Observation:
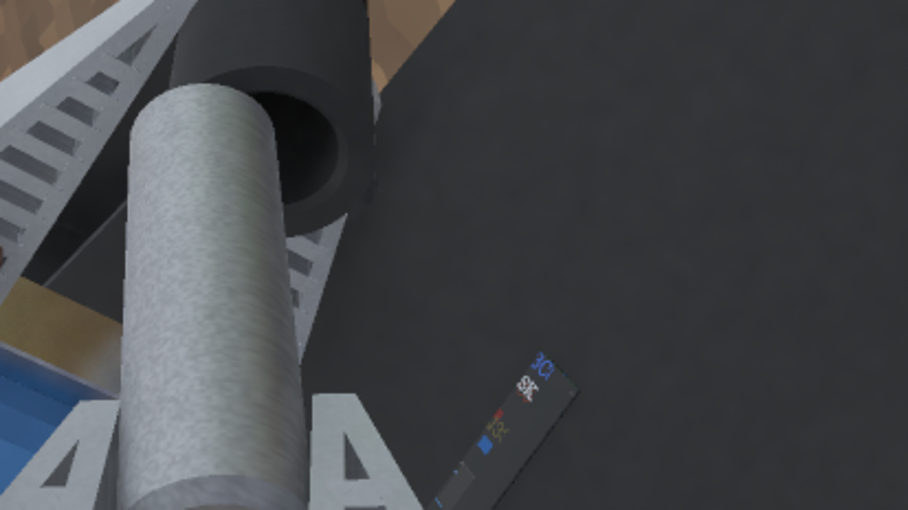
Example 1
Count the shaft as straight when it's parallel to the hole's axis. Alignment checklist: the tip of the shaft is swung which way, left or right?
left

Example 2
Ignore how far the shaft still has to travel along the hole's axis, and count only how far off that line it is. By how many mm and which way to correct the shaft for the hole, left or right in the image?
8 mm right

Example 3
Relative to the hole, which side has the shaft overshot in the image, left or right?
Left

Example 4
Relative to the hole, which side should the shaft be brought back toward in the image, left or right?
Right

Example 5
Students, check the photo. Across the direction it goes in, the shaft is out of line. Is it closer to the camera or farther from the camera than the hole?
Closer

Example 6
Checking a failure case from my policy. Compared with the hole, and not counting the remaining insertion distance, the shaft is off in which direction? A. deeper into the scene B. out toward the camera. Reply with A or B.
B
